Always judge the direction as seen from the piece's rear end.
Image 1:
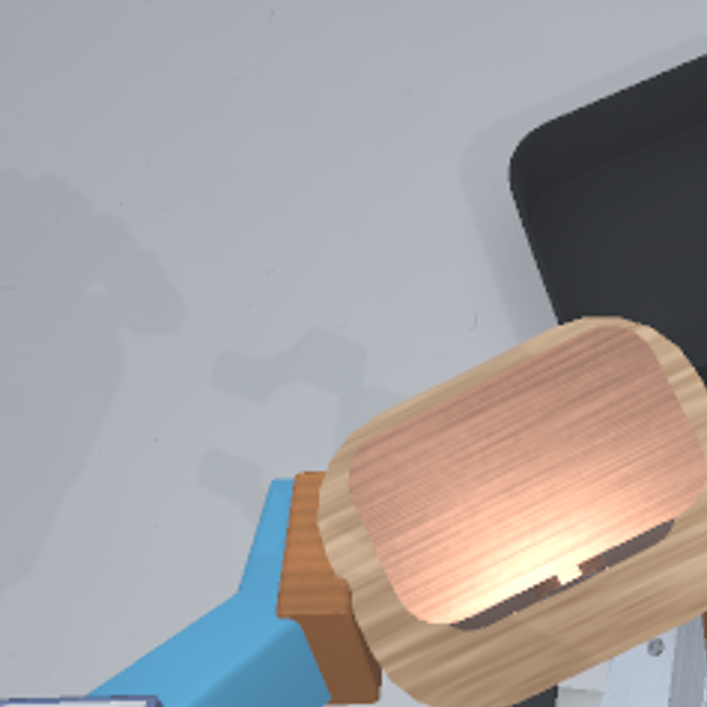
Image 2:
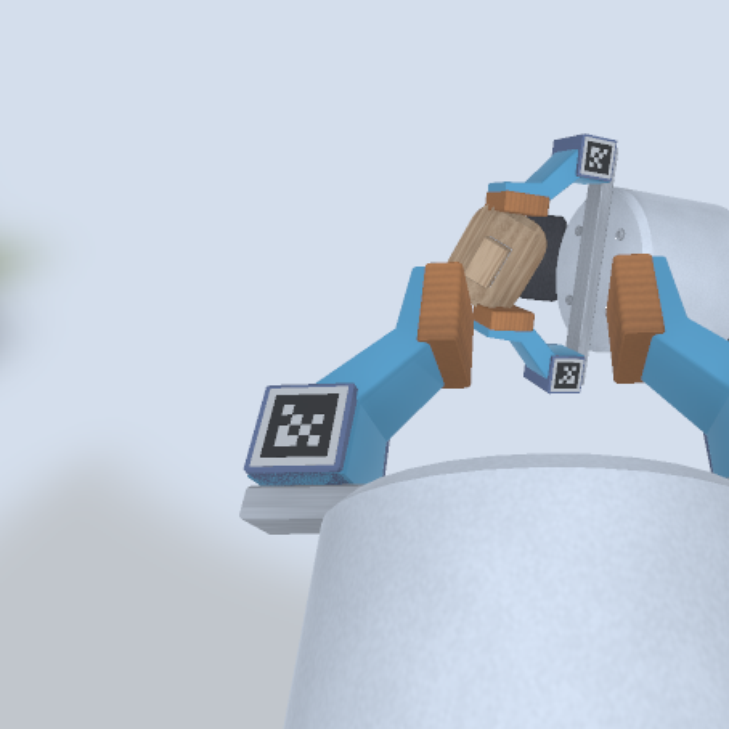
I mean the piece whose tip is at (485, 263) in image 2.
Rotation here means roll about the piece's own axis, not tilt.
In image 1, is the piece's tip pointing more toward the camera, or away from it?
Away
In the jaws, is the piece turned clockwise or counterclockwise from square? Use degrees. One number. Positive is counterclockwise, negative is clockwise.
24
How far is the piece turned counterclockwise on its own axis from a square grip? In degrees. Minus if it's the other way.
24
